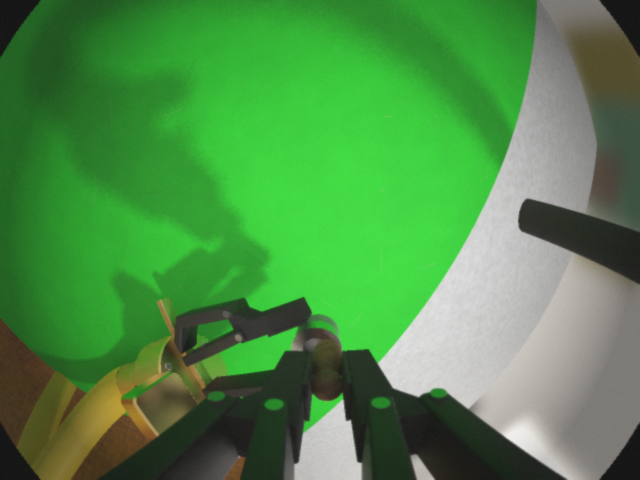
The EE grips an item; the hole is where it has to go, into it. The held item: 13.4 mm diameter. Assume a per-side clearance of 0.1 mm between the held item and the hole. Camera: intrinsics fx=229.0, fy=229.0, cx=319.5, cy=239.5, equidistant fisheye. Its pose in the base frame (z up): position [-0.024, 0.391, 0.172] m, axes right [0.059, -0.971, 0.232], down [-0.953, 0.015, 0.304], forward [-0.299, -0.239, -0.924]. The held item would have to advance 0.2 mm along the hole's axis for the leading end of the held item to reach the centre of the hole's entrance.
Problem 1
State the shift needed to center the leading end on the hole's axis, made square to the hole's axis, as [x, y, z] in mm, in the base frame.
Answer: [-0.3, 5.1, -1.4]
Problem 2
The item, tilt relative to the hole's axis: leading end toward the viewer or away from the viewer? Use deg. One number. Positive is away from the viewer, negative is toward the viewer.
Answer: 0
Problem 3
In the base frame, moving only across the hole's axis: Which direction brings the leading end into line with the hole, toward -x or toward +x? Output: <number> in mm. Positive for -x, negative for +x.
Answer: 0.3
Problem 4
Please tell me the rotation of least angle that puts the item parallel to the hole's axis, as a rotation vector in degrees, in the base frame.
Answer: [1, 0, 0]
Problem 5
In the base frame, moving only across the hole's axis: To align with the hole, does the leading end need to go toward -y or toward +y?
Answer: +y
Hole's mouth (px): (316, 351)
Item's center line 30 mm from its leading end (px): (327, 384)
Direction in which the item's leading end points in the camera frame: [0.03, 0.05, 1.00]
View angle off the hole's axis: 25°
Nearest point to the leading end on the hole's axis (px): (316, 351)
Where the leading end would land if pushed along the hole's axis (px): (327, 351)
